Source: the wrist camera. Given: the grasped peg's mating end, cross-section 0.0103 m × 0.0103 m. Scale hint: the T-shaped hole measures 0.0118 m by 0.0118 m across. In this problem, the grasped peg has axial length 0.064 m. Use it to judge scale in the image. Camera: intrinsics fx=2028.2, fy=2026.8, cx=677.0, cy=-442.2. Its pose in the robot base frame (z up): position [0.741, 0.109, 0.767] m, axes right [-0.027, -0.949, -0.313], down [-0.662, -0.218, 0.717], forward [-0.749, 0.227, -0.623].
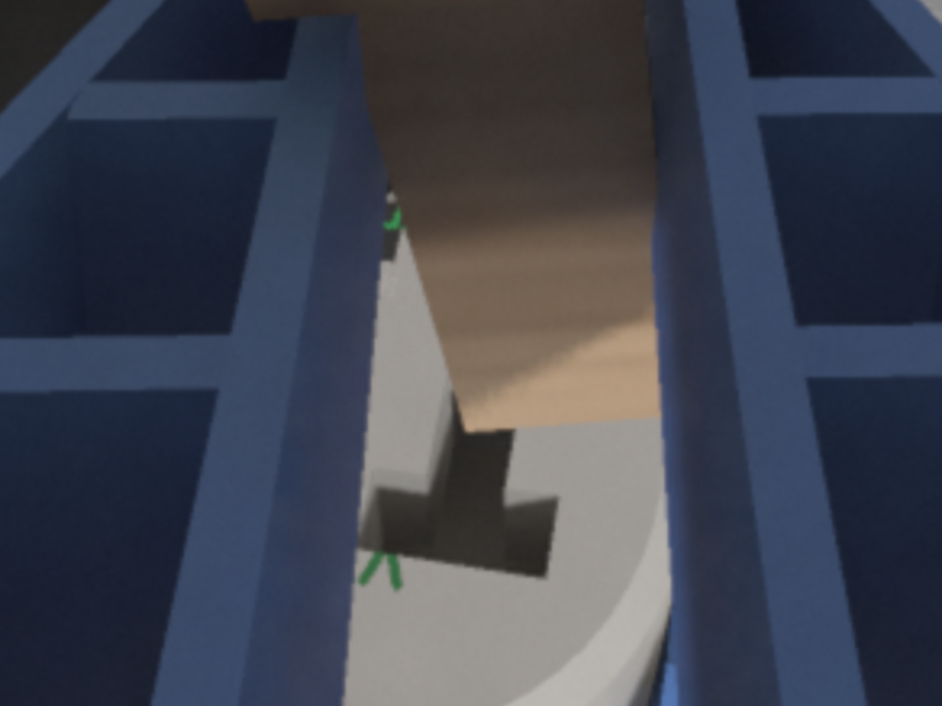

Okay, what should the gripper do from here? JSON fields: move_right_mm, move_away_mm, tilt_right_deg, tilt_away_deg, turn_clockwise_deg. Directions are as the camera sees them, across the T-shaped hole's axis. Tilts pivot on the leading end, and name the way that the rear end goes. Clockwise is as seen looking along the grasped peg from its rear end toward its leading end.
{"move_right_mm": -5.5, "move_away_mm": 2.3, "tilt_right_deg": 5, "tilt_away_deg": -1, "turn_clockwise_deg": 11}
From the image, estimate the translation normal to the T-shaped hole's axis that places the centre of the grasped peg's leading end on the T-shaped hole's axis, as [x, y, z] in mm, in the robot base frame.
[0.5, 5.9, -0.2]
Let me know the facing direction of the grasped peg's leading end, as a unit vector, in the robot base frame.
[-1.00, 0.00, 0.00]
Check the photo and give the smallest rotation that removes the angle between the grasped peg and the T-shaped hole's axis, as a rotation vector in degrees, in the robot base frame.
[0, 1, -5]
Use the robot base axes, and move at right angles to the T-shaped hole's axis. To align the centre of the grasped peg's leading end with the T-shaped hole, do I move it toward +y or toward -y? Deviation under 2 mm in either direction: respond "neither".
+y
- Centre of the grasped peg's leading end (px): (568,321)
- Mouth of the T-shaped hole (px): (469,463)
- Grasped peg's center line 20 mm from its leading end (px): (537,145)
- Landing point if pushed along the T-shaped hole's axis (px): (557,500)
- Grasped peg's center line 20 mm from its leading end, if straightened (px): (580,149)
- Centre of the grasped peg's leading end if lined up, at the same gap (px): (462,278)
